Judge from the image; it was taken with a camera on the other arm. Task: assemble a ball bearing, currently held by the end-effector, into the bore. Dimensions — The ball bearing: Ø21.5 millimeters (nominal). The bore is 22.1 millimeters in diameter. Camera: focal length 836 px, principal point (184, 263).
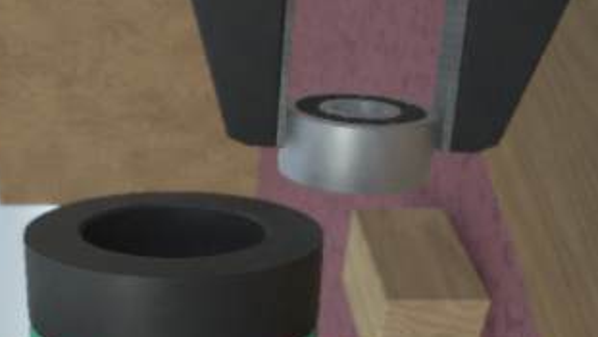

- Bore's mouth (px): (173, 227)
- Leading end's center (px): (352, 170)
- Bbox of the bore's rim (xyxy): [81, 203, 266, 256]
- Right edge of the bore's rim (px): (266, 230)
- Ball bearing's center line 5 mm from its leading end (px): (356, 136)
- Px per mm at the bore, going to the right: 8.3
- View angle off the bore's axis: 74°
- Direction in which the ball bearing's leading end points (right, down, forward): [-0.03, 0.91, 0.41]
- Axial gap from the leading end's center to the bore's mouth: 2.0 mm
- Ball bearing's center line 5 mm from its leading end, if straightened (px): (355, 136)
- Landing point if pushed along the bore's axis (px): (351, 183)
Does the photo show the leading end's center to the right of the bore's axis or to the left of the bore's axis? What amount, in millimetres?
23.0 mm right
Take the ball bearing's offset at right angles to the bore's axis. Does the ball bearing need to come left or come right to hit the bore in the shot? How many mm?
Left, 23.0 mm
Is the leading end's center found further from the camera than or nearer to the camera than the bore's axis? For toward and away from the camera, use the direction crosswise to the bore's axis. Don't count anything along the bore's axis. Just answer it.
Further
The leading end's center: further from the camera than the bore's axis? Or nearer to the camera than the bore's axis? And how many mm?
25.3 mm further
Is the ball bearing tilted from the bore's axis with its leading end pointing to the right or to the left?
Left
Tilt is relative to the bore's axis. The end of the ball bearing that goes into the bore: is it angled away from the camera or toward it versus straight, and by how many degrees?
Away from the camera, 5°
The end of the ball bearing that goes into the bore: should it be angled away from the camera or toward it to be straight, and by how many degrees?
Toward the camera, 5°
